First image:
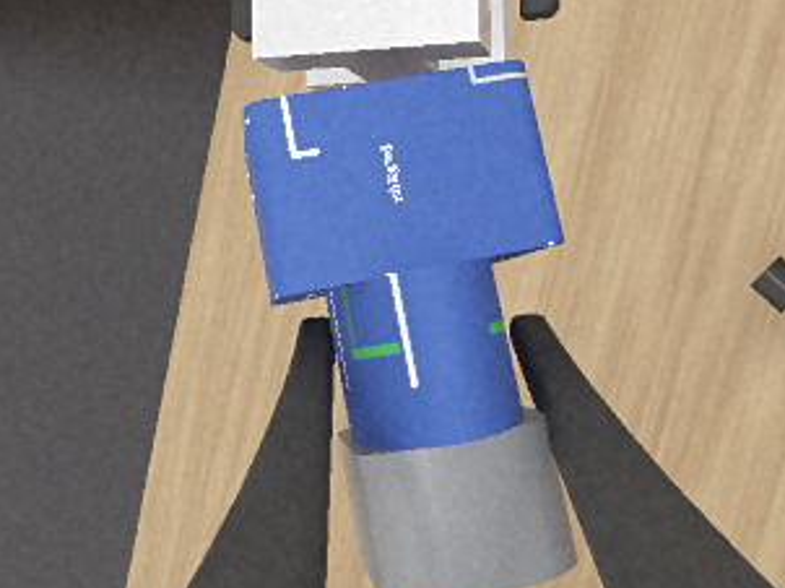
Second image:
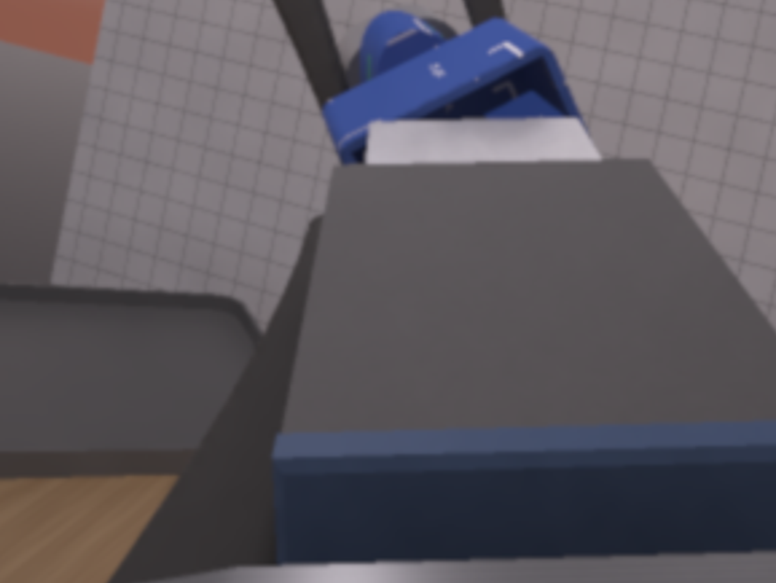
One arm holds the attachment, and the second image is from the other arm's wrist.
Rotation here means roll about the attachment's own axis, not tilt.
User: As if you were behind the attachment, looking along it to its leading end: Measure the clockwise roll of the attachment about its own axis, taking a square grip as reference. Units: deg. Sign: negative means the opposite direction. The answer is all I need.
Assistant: +6
